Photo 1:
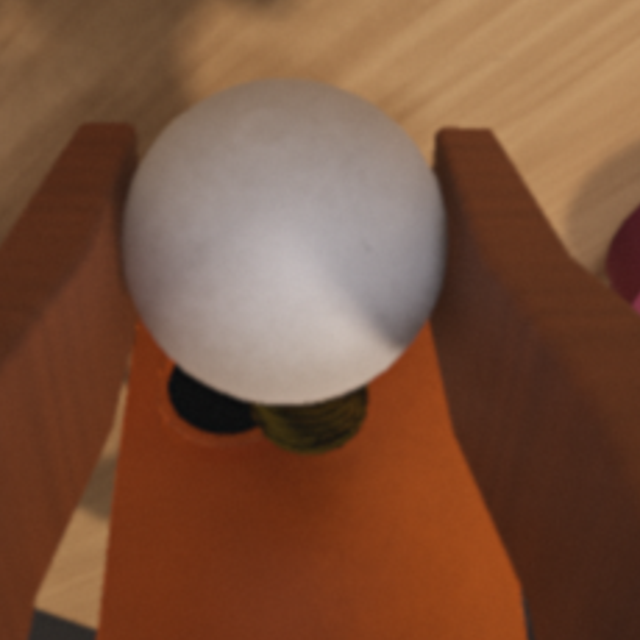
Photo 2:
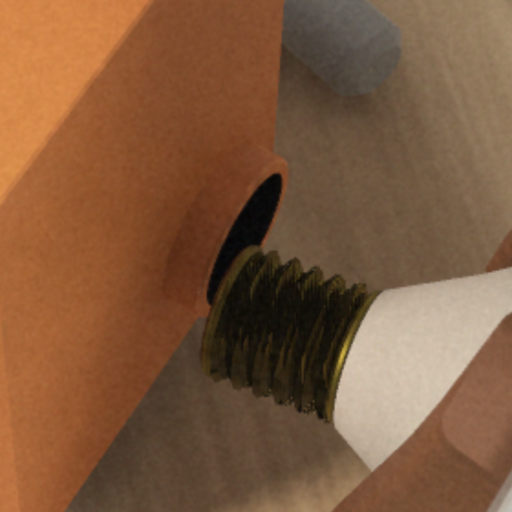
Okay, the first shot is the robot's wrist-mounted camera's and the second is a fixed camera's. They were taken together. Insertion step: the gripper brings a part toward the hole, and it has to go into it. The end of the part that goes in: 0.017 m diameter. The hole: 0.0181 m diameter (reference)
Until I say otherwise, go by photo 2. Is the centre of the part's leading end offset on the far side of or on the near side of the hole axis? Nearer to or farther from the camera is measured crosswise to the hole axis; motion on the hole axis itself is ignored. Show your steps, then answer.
Photo 2: leading end at (228, 309), hole at (245, 239)
Photo 1: leading end at (310, 405), hole at (226, 385)
Let g be the gap along the axis, d the offset away from photo 2's camera, and s the offset downward in photo 2
s ≈ 8.3 mm
In photo 2 it looks 2.1 mm out along the axis: 0.97 g + 0.23 d = 2.1
In photo 1 it looks -3.8 mm out along the axis: 0.57 g + 0.77 d + 0.28 s = -3.8
Solving: g = 4.9 mm, d = -11.6 mm
Answer: near side
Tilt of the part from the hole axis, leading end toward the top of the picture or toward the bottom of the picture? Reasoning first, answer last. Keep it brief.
Leading end at (228, 309)
20 mm back along its center line: (387, 369)
If it were straight, that would be at (379, 391)
The difference has a component of 23.7 px toward the top of the picture
At about 8.78 px/mm, that's 23.7 / 8.78 = 2.7 mm
Its back end leans asin(2.7 / 20) = 8° that way, so its leading end points toward the bottom of the picture
Answer: down
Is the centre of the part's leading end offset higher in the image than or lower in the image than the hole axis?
lower
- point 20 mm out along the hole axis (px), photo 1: (220, 301)
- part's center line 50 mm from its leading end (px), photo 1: (272, 166)
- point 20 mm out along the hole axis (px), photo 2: (389, 316)
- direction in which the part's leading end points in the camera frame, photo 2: [-0.89, -0.31, 0.34]
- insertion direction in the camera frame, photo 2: [-0.84, -0.44, 0.31]
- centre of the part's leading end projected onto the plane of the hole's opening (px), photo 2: (191, 289)
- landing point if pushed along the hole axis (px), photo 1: (309, 423)
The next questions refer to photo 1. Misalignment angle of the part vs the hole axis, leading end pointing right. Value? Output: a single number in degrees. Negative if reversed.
6
